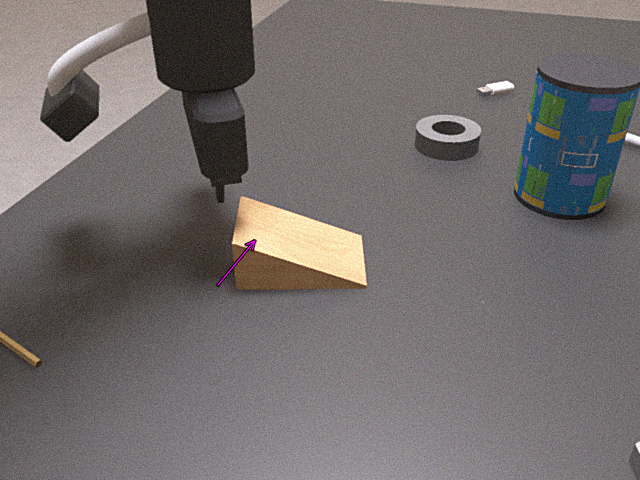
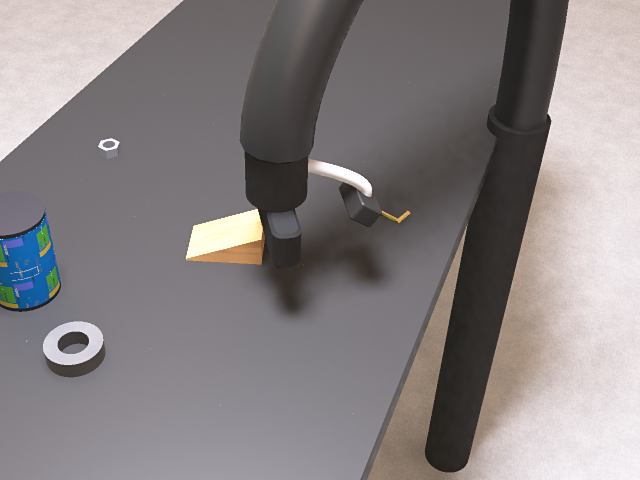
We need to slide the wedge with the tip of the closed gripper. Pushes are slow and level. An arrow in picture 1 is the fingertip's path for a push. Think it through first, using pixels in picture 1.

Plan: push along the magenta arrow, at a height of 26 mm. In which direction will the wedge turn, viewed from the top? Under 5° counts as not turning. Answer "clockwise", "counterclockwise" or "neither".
Center of mass: (284, 248)
Path: (217, 285) to (254, 241)
Looking along the push, its line passes 15 mm left of the center of mass.
Pushing on the left turns it clockwise.
Answer: clockwise
